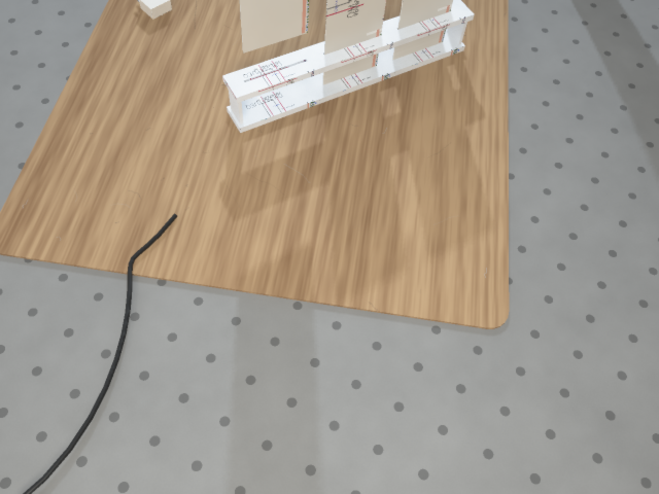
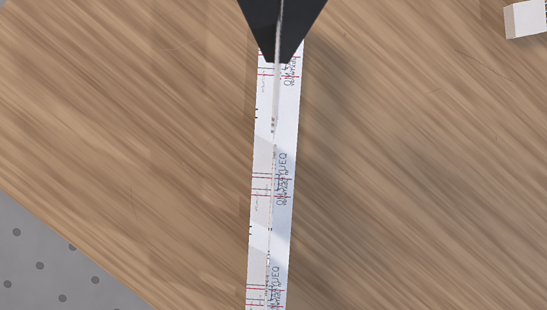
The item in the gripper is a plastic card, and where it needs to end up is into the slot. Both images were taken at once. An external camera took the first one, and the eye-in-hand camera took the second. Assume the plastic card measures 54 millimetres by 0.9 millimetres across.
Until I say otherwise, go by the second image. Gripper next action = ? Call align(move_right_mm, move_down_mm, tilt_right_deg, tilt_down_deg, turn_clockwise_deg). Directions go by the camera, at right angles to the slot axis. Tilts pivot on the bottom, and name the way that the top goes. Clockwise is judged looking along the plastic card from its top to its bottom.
align(0.1, -0.6, 1, -1, 0)
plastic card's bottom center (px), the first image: (275,42)
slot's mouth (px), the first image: (275,70)
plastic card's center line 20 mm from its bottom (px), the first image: (275,21)
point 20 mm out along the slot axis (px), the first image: (275,50)
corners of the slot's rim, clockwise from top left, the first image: (243,80), (306,59), (307,60), (244,82)
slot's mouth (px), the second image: (279,72)
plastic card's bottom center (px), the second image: (279,70)
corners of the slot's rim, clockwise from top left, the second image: (280,24), (284,24), (278,119), (274,118)
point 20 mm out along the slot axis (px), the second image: (279,70)
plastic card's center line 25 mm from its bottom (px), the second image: (279,67)
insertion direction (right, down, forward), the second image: [0.02, -0.15, 0.99]
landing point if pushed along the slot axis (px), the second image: (279,73)
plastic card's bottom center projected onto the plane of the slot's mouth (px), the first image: (276,70)
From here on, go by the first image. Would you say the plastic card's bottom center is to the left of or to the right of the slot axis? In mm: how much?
1 mm right
